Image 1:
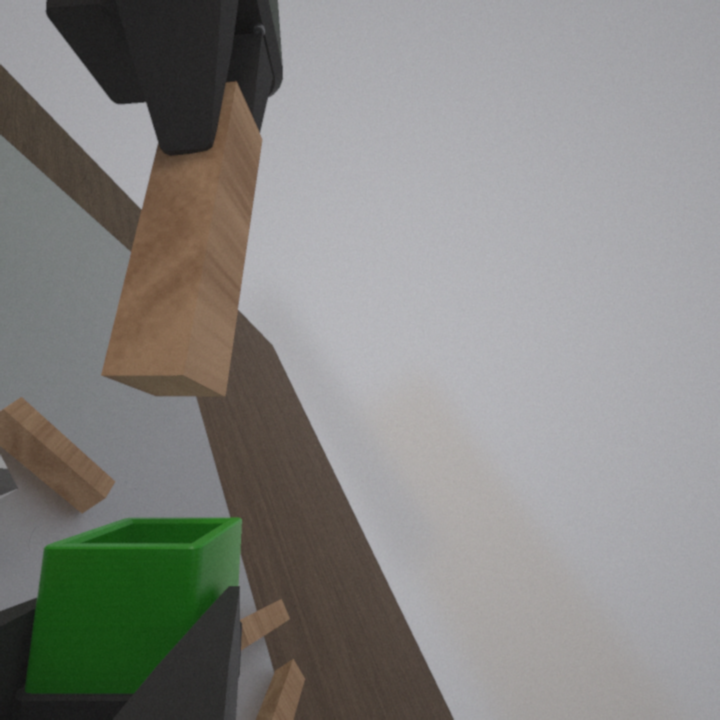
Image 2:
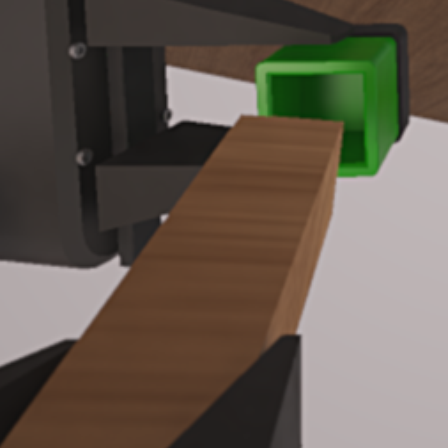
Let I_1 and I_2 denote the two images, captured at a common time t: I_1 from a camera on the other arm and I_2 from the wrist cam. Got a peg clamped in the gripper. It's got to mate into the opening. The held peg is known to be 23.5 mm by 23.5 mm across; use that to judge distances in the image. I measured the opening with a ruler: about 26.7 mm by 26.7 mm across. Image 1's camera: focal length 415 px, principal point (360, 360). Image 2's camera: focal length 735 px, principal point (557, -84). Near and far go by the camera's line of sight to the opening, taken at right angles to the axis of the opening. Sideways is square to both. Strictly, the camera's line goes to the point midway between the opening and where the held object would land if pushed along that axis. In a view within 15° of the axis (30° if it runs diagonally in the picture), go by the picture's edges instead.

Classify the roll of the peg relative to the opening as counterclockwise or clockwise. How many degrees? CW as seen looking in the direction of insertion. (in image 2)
clockwise, 9 deg
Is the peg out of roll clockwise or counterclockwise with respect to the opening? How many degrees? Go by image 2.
clockwise, 9 deg
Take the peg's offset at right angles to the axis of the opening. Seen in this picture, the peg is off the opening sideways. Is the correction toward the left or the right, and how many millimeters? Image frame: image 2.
Toward the left, 4.7 mm
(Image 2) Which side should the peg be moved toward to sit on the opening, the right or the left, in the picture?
left
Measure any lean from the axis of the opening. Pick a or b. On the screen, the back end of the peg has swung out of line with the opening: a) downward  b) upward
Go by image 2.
a
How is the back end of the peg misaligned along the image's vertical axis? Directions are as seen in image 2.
Tilted down
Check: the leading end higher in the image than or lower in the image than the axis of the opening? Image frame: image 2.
higher
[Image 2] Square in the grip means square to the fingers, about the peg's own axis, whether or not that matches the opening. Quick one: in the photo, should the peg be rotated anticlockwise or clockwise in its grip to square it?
It should be rotated anticlockwise in its grip.
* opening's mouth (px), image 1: (157, 529)
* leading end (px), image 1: (167, 386)
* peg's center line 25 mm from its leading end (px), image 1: (183, 306)
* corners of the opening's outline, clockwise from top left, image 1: (69, 542), (133, 519), (226, 519), (188, 542)
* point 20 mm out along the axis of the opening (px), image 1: (164, 449)
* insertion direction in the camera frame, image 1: [0.00, 0.98, -0.19]
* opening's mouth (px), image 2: (317, 120)
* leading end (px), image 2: (287, 165)
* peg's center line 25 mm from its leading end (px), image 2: (261, 220)
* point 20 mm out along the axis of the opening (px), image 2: (293, 147)
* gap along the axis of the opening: 37.4 mm
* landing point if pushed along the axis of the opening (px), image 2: (333, 111)
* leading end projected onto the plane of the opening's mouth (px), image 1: (155, 525)
